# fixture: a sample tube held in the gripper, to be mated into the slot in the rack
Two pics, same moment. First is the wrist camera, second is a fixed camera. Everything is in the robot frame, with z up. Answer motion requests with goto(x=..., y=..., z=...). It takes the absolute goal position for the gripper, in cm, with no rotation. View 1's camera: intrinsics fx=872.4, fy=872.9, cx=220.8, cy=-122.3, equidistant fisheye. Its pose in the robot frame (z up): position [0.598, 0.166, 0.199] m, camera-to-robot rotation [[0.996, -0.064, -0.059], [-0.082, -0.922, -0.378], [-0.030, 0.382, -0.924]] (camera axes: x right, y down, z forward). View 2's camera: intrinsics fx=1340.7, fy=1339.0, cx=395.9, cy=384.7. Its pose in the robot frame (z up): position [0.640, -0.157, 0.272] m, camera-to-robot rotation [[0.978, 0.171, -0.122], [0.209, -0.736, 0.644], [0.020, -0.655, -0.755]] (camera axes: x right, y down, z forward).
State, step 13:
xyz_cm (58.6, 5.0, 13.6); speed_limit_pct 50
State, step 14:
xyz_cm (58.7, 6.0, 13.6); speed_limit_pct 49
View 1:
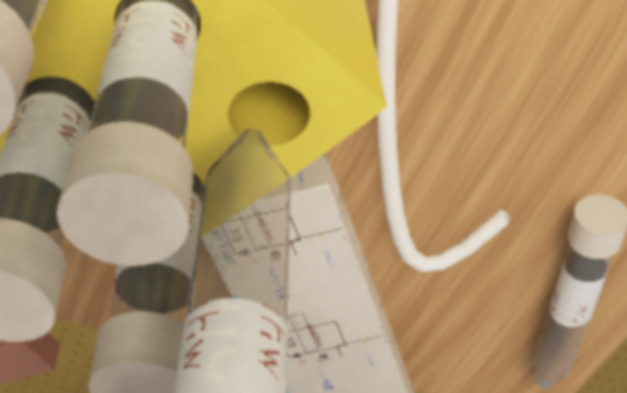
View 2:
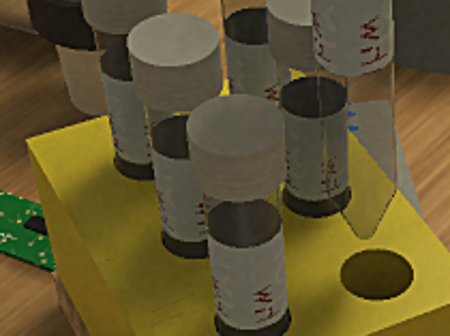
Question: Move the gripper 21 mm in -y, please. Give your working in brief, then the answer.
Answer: Now at (58.7, 6.0, 13.6)
Move by (0.0, -2.1, 0.0)
x: 58.7 + 0.0 = 58.7
y: 6.0 - 2.1 = 3.9
z: 13.6 + 0.0 = 13.6
Final answer: goto(x=58.7, y=3.9, z=13.6)

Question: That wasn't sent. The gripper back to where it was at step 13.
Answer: goto(x=58.6, y=5.0, z=13.6)

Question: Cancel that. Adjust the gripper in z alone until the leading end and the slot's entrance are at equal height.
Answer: goto(x=58.7, y=6.0, z=12.7)
